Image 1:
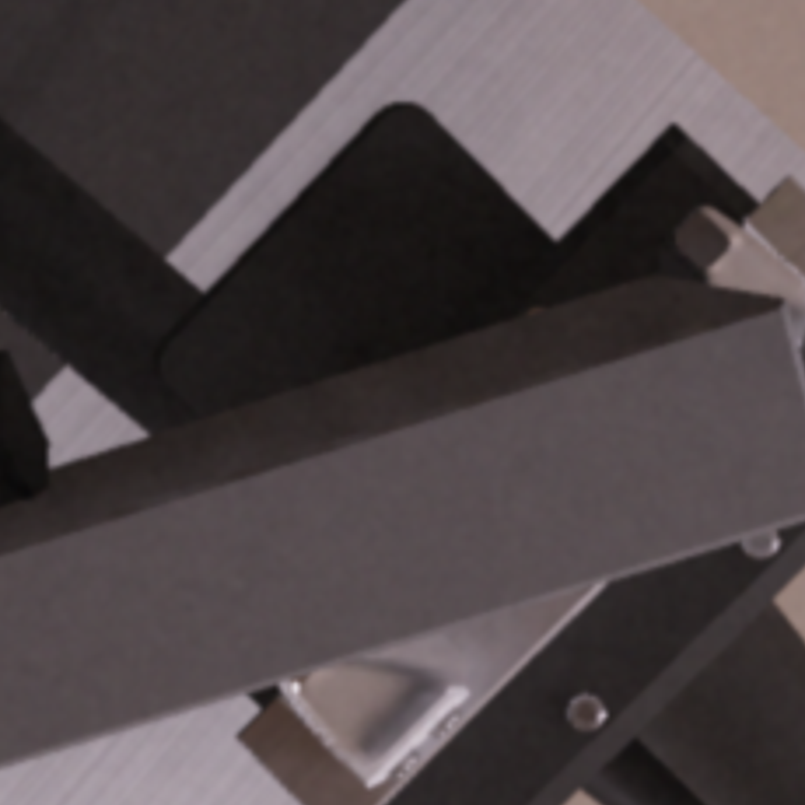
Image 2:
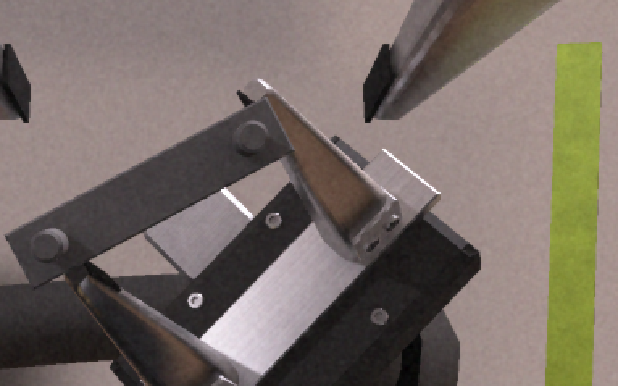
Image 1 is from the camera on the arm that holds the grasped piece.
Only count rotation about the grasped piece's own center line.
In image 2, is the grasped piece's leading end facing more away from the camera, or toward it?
toward
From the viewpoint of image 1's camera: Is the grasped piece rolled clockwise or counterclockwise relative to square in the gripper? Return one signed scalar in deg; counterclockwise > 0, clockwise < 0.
+18
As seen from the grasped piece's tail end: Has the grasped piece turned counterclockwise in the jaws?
yes
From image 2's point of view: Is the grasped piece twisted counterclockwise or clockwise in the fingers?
clockwise
